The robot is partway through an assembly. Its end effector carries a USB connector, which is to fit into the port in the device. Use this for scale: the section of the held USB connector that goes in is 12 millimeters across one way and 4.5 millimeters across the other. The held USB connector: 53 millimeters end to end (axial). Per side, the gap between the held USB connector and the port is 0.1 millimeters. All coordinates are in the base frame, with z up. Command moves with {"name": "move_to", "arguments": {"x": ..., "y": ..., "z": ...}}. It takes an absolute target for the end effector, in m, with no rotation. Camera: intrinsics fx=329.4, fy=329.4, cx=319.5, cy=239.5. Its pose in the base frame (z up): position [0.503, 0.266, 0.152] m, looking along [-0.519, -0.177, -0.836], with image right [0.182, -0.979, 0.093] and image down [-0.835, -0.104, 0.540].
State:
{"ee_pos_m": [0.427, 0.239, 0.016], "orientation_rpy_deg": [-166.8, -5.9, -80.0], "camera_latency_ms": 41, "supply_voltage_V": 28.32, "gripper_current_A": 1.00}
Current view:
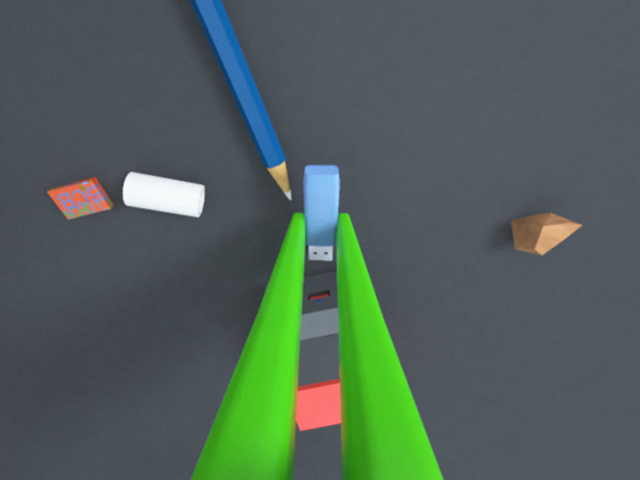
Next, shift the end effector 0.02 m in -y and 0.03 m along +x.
{"name": "move_to", "arguments": {"x": 0.457, "y": 0.219, "z": 0.016}}
